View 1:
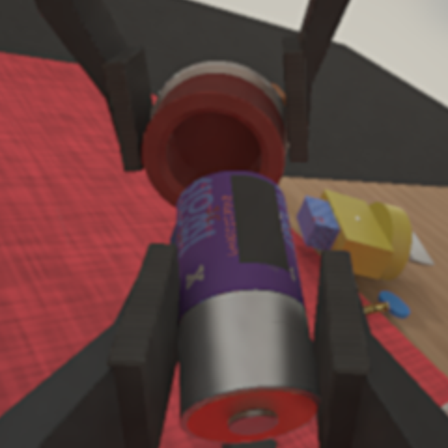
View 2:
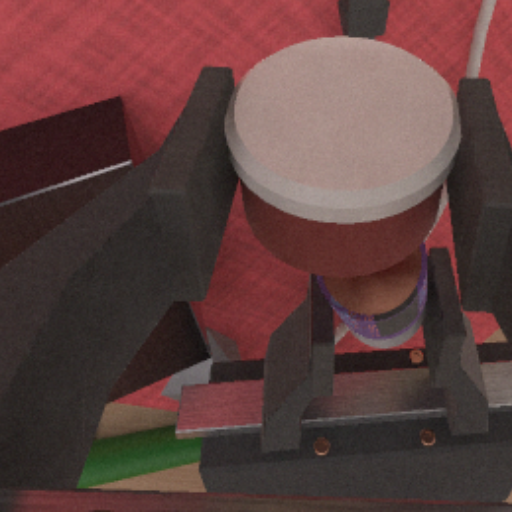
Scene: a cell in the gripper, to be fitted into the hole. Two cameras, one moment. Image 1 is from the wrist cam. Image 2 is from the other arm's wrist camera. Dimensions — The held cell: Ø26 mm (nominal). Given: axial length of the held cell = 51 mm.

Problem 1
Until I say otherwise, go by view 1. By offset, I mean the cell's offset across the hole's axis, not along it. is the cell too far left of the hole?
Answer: no

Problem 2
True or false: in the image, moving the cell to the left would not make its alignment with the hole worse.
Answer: True

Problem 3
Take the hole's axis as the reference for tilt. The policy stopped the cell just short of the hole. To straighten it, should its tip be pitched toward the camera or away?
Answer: Its tip should be pitched away from the camera.

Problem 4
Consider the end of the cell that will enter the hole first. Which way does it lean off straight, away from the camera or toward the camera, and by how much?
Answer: Toward the camera, 16°

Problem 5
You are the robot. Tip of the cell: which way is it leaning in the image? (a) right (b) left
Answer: b
